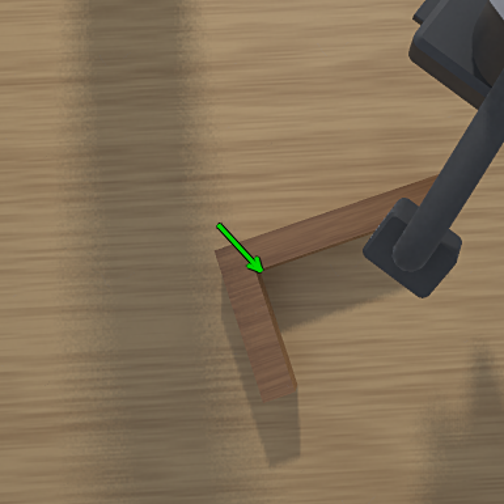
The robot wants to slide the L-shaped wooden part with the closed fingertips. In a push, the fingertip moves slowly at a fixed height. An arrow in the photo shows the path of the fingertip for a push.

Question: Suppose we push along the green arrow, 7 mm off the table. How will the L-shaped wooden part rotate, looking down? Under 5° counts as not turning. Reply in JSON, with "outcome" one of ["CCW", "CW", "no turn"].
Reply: {"outcome": "CCW"}
